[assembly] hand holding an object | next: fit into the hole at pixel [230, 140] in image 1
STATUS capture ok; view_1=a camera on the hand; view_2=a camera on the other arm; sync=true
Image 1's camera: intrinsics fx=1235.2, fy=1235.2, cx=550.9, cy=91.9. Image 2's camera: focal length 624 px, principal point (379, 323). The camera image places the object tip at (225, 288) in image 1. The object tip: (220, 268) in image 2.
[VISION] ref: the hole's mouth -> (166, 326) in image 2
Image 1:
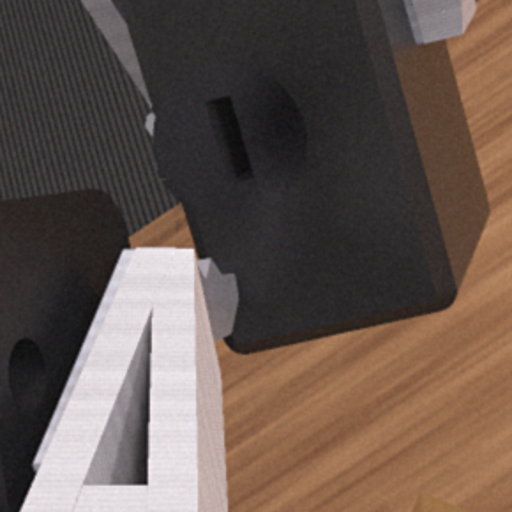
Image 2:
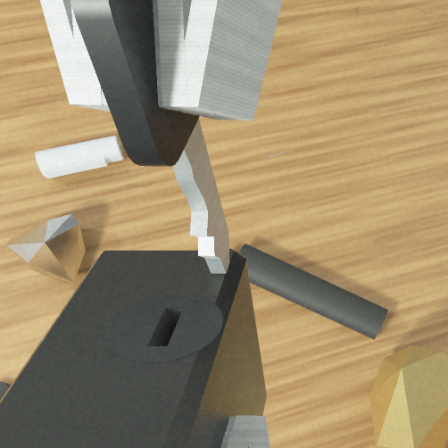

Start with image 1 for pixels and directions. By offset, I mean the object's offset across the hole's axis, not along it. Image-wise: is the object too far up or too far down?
Too far down
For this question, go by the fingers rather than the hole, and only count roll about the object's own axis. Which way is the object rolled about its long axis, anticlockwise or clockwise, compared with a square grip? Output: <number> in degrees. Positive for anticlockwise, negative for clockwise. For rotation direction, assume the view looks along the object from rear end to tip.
+9.7
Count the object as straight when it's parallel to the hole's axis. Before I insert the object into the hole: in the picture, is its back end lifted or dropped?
Lifted
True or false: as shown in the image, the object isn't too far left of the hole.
False
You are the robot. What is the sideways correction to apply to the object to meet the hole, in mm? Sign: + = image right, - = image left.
+0.8 mm
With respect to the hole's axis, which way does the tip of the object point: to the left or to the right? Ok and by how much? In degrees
Right, 1.3 deg
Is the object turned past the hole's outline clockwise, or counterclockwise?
clockwise
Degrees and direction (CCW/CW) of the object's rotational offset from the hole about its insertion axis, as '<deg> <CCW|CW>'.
3.7 CW
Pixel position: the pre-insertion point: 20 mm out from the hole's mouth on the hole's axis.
(135, 202)
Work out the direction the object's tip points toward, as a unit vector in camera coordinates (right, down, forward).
[0.08, 0.02, 1.00]
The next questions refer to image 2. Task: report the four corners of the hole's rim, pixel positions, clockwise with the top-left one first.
(165, 308), (183, 308), (167, 346), (147, 346)
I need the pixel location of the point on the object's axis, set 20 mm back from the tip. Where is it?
(180, 131)
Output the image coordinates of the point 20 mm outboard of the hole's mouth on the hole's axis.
(123, 162)
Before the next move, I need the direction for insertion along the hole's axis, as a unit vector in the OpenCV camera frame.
[0.00, 0.79, 0.61]
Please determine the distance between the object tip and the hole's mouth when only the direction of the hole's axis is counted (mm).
0.4 mm
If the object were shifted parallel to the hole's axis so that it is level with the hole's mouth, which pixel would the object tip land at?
(220, 270)
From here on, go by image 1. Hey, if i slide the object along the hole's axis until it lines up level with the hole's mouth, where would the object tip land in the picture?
(226, 286)
